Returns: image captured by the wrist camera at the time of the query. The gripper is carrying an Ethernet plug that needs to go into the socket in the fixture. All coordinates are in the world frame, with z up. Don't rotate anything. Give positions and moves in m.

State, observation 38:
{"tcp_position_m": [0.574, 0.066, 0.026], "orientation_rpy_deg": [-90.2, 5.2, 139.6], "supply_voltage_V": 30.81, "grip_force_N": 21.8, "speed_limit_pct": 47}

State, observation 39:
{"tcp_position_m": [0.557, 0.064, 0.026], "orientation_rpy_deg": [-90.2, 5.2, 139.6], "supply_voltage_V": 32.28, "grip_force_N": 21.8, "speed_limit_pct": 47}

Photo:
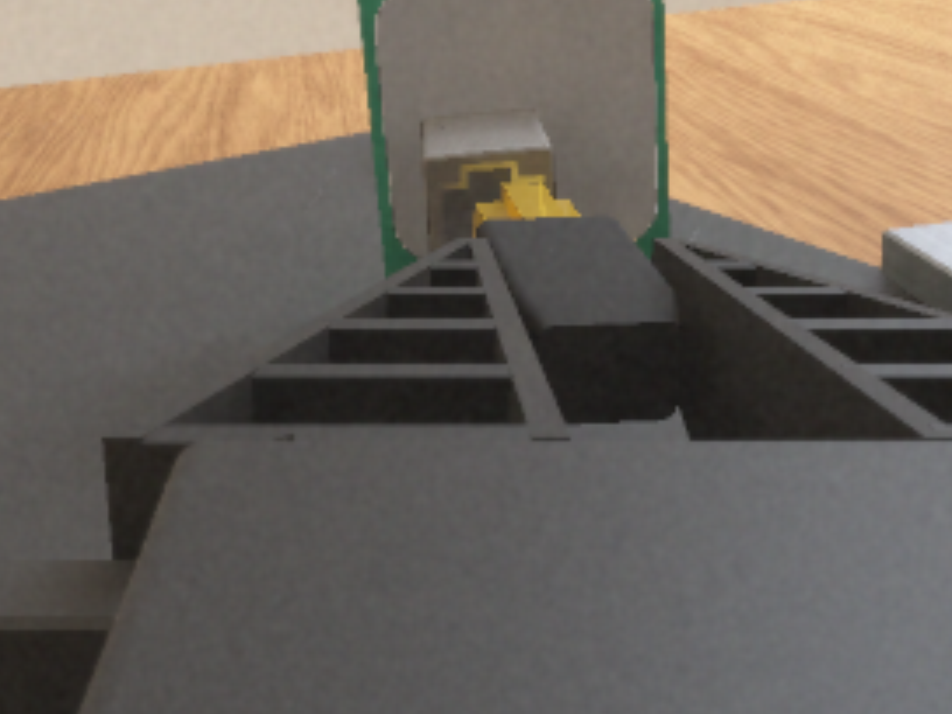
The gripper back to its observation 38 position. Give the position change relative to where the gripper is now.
[0.017, 0.002, 0.000]
